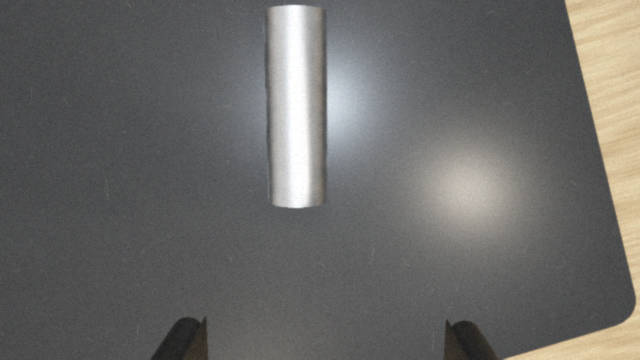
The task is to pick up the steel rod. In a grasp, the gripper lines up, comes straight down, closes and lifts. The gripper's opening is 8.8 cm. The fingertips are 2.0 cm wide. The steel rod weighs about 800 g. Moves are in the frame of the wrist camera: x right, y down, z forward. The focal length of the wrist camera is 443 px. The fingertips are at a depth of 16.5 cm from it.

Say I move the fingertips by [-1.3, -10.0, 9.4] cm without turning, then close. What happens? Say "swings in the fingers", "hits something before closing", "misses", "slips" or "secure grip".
secure grip

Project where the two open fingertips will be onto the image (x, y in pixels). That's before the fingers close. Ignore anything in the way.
[226, 112] and [377, 113]

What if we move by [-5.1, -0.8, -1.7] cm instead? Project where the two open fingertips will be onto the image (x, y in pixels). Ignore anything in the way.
[41, 335] and [304, 339]

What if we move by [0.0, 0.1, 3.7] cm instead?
[228, 314] and [421, 317]

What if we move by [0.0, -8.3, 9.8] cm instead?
[249, 141] and [397, 142]
